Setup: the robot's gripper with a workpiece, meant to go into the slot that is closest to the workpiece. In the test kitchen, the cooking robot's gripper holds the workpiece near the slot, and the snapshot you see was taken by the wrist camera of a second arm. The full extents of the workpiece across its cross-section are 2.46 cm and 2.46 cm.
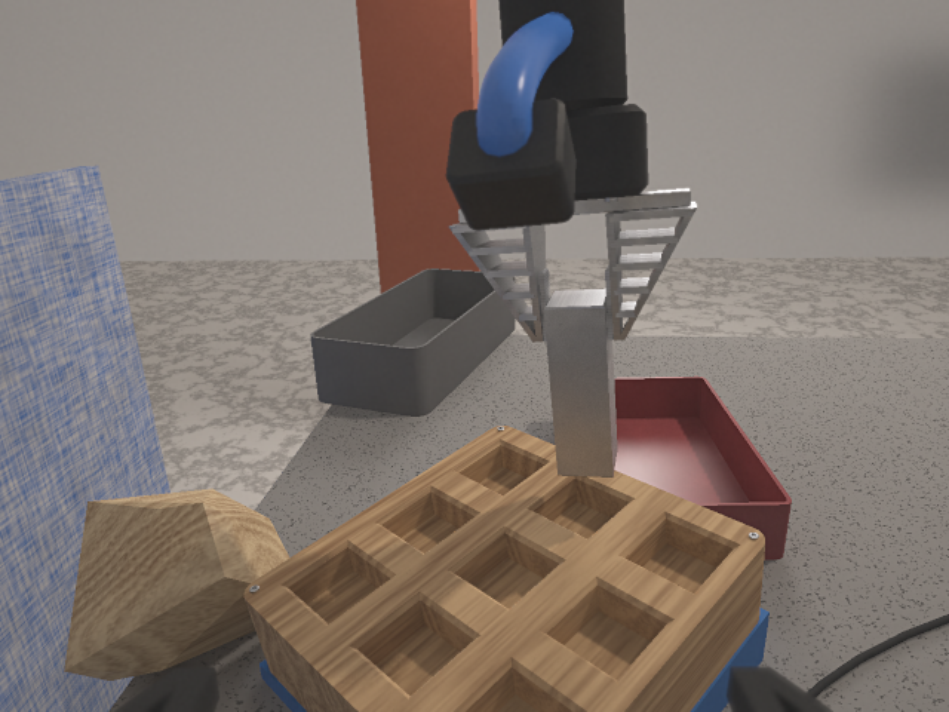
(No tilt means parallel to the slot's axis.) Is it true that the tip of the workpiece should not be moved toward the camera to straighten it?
Yes
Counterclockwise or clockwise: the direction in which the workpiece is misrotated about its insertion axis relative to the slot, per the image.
counterclockwise
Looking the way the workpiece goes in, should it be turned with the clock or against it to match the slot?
With it
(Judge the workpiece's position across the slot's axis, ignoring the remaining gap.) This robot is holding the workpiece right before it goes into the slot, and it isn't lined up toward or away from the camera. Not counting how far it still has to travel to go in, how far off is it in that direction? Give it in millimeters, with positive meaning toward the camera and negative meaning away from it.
-3.1 mm
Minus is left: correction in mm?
-4.6 mm
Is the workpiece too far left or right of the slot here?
right
